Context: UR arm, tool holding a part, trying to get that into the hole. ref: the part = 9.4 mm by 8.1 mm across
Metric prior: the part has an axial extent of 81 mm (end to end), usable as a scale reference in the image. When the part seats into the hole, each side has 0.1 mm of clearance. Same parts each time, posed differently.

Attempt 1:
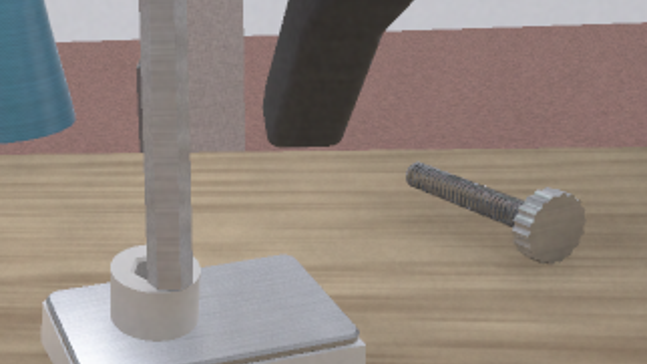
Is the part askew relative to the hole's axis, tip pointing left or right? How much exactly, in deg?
3° right

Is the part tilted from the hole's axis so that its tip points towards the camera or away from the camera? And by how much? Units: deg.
14° towards

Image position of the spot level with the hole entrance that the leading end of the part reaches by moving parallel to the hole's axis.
(170, 289)

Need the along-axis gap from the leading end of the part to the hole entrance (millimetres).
1

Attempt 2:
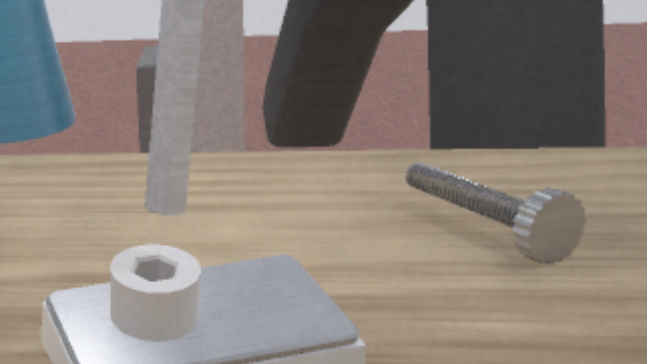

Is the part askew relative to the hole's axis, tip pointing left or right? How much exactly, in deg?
3° left

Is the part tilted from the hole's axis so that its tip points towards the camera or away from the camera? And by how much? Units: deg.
17° towards

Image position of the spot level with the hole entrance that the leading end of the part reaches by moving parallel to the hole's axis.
(163, 256)

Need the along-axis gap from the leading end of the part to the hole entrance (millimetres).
11

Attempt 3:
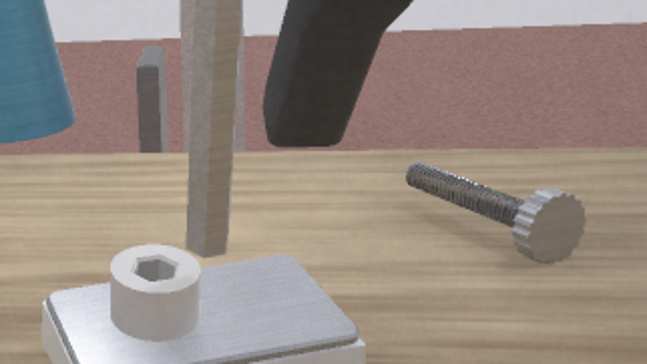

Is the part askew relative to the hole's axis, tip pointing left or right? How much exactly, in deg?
0°

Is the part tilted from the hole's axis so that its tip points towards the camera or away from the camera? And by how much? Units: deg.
7° away

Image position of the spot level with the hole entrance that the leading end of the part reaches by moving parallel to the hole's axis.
(205, 282)

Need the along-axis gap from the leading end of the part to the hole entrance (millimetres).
9

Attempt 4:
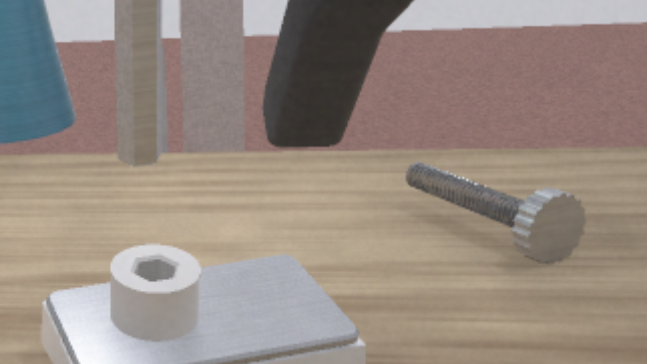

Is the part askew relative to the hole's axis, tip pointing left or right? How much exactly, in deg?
1° right

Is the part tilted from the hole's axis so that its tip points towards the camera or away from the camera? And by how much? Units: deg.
2° away

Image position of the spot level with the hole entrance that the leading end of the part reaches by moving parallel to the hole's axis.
(137, 267)

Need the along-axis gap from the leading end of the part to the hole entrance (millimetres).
26
